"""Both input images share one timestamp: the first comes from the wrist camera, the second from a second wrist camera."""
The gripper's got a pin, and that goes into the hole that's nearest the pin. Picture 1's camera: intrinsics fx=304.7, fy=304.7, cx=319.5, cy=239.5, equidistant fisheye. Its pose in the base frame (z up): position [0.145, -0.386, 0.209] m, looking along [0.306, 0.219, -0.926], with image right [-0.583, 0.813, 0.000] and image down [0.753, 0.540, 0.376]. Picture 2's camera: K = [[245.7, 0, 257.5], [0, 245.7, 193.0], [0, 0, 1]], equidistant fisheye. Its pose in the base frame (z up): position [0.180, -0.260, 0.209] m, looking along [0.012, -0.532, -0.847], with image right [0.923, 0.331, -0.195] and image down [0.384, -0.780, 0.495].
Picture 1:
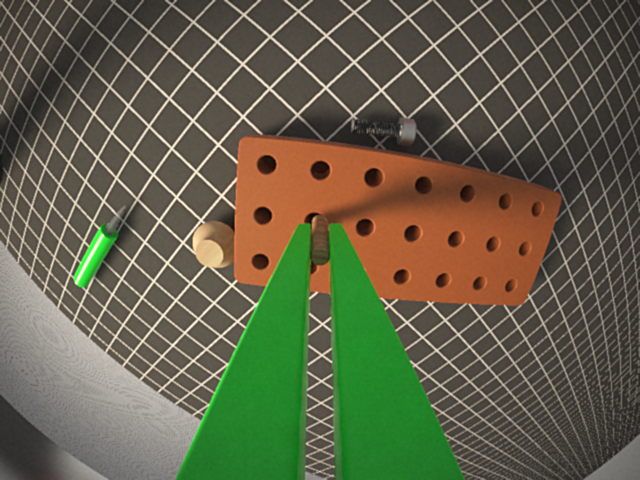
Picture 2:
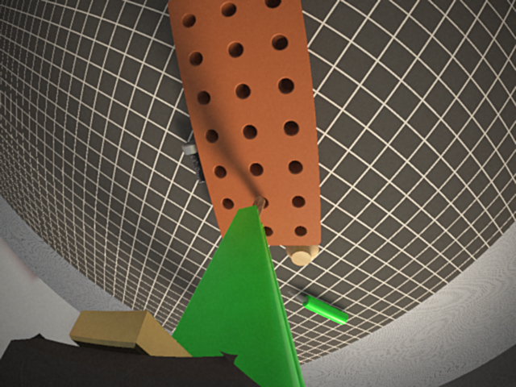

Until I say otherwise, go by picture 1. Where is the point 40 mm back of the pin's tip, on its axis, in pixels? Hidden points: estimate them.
(319, 254)
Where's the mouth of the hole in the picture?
(314, 221)
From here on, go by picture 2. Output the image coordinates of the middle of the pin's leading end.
(260, 200)
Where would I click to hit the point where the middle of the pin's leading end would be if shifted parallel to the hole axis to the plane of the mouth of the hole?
(260, 199)
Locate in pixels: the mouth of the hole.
(261, 202)
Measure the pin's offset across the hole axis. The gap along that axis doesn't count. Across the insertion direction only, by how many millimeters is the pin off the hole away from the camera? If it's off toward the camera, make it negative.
-2.2 mm
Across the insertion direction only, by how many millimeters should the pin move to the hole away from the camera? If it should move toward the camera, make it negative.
+2.2 mm
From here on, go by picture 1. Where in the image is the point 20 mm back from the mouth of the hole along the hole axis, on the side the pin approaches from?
(313, 235)
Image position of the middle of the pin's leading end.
(319, 221)
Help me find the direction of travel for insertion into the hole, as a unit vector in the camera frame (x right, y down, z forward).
[0.00, -0.38, 0.93]
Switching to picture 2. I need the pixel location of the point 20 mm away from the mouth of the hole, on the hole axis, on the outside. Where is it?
(256, 218)
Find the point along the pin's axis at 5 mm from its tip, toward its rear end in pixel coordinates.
(258, 204)
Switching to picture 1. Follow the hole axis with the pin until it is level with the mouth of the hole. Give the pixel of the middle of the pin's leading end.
(319, 220)
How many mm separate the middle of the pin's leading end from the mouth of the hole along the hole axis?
1.2 mm
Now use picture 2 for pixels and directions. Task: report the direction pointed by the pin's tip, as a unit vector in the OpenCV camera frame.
[0.19, -0.49, 0.85]
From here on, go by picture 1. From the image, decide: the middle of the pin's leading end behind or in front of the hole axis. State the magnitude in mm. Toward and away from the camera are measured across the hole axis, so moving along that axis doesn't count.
In front, 0.3 mm
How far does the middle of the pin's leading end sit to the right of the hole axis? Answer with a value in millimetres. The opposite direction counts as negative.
2.8
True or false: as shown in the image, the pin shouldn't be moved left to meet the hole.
False
